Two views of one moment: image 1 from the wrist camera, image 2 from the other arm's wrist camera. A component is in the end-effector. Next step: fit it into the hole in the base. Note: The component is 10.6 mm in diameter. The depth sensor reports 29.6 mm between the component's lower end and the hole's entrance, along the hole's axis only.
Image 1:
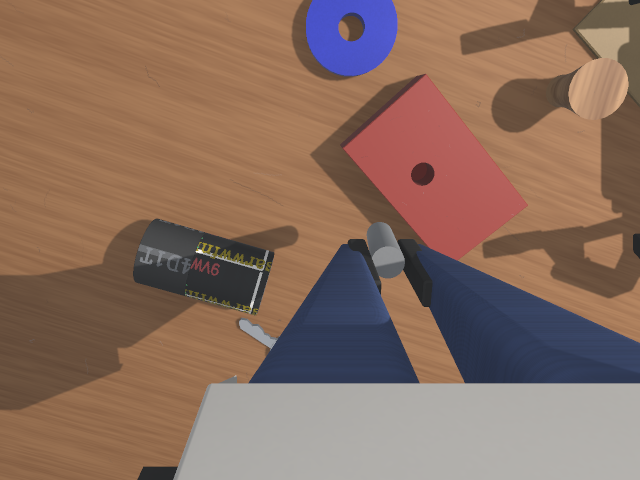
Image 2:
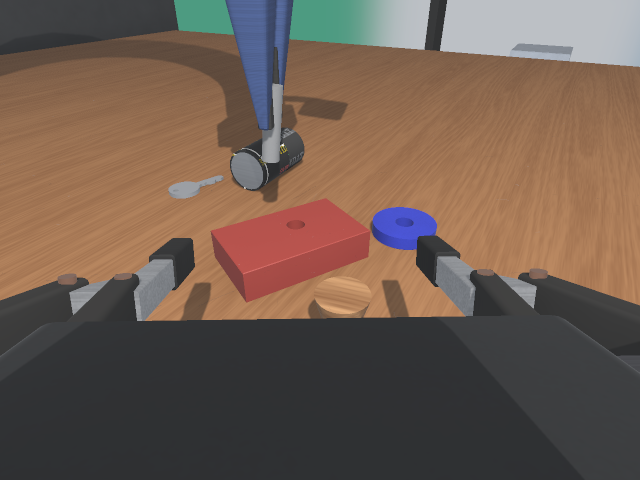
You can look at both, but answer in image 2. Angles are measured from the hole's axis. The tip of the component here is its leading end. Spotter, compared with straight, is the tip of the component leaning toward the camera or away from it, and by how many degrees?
Toward the camera, 3°
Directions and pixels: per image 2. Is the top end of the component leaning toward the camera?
No
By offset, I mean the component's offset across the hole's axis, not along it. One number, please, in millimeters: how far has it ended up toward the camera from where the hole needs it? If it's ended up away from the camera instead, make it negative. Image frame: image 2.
-28.2 mm
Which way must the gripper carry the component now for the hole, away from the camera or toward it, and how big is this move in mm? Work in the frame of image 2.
Toward the camera, 28.2 mm.
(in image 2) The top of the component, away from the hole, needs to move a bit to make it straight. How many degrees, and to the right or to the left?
6° to the left
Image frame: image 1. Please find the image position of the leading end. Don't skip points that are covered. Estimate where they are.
[379, 234]
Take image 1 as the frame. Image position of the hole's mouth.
[422, 174]
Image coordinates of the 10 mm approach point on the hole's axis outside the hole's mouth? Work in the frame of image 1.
[428, 177]
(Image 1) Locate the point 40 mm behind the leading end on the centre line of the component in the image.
[387, 259]
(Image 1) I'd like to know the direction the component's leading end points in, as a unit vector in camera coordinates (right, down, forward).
[0.09, -0.21, 0.97]
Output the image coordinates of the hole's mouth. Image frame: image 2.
[295, 224]
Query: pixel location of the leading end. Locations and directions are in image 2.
[270, 160]
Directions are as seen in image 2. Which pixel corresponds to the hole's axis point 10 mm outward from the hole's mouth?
[295, 209]
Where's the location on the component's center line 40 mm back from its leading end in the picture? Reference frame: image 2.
[273, 91]
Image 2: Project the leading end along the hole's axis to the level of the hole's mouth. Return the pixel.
[273, 203]
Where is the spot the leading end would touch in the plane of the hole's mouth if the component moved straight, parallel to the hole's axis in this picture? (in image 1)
[370, 216]
